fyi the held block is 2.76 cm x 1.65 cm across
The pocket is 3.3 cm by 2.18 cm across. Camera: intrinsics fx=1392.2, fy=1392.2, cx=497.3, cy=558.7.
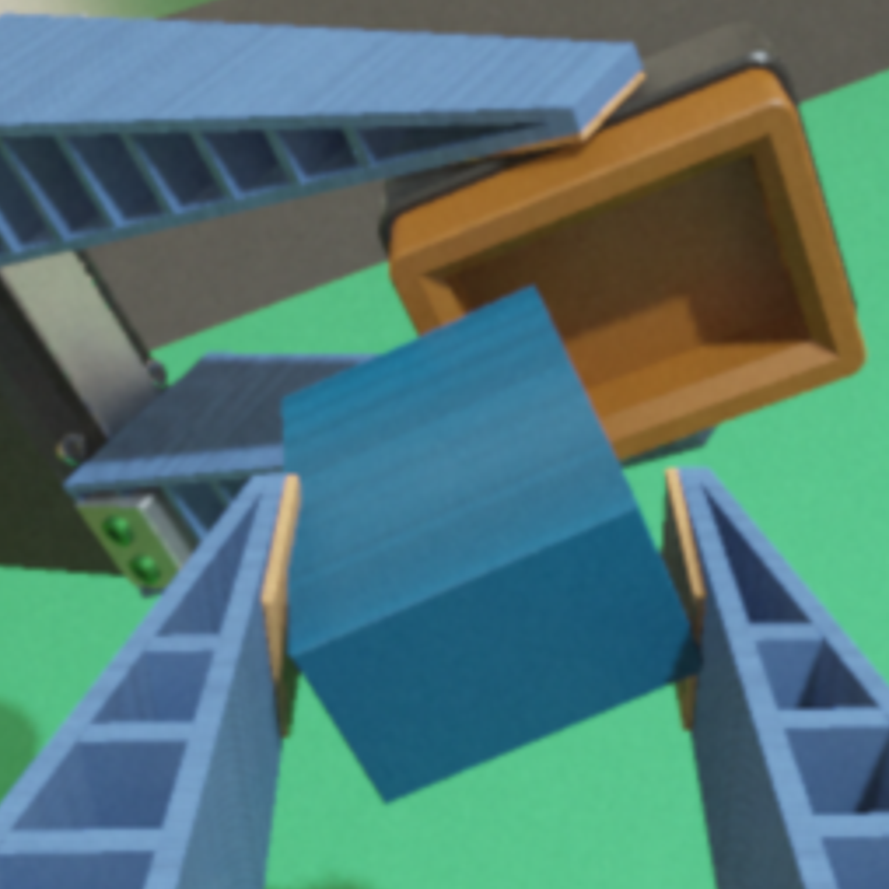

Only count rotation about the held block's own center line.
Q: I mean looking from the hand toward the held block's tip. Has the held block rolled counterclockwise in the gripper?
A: Yes
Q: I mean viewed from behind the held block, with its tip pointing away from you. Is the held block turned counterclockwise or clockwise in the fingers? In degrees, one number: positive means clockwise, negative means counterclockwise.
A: -22
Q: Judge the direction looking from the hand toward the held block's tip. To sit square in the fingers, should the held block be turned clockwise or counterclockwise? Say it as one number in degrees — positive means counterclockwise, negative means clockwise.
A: -22
